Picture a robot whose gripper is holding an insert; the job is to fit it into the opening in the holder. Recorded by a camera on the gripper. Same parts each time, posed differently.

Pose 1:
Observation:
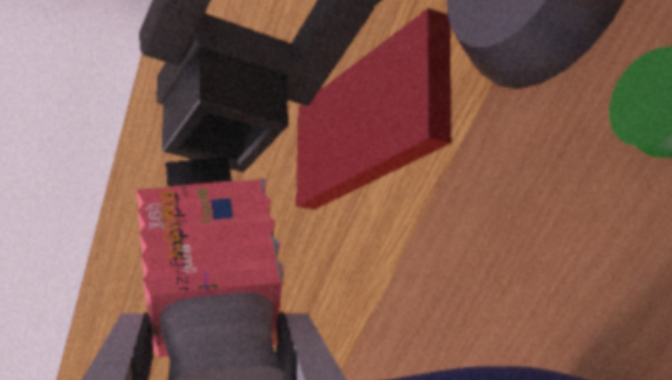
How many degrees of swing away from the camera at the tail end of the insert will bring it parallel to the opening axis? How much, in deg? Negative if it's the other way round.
+13
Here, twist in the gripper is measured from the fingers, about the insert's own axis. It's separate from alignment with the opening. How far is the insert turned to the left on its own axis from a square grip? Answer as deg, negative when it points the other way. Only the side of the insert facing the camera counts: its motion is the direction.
+1
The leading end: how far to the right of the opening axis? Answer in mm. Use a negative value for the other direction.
-7
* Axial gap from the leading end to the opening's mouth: 9 mm

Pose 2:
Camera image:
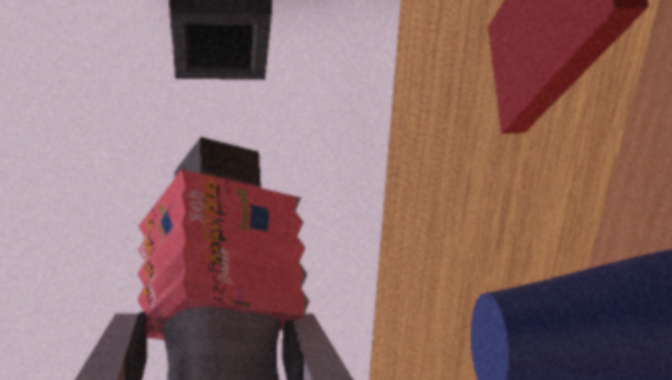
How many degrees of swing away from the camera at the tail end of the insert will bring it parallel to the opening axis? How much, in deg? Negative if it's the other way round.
+1
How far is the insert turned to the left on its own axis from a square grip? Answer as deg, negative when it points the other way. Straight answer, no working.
-25
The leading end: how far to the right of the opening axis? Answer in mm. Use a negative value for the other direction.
-1
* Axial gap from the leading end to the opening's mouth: 29 mm

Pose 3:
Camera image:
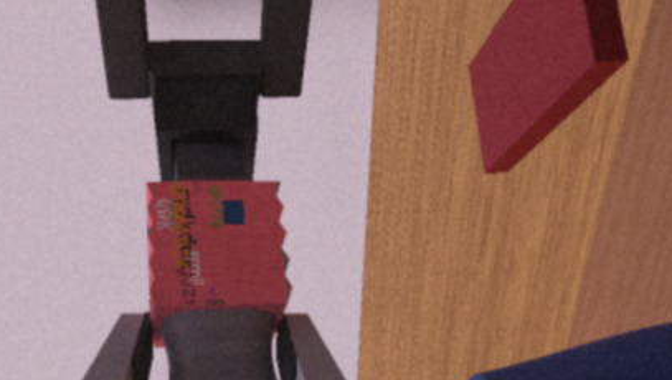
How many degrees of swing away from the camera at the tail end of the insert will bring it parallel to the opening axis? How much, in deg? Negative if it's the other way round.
+1
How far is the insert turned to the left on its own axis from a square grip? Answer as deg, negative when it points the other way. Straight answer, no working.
-4
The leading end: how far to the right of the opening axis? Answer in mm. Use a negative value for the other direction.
0
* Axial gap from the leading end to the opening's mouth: 2 mm

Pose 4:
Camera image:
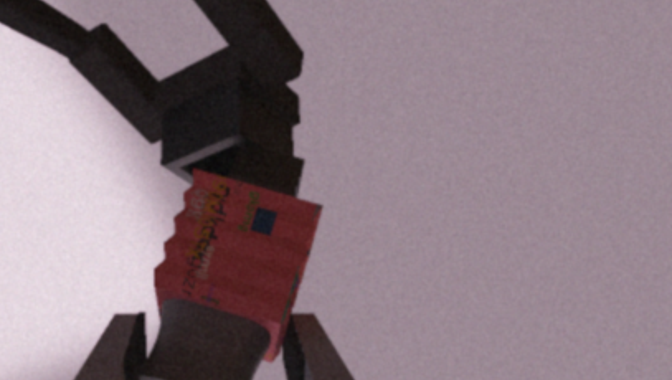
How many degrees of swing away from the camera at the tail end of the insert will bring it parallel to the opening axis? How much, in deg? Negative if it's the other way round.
+2
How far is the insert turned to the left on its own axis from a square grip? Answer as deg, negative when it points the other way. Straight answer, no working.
0
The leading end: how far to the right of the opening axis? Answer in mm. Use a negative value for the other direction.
+11
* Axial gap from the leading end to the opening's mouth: 3 mm
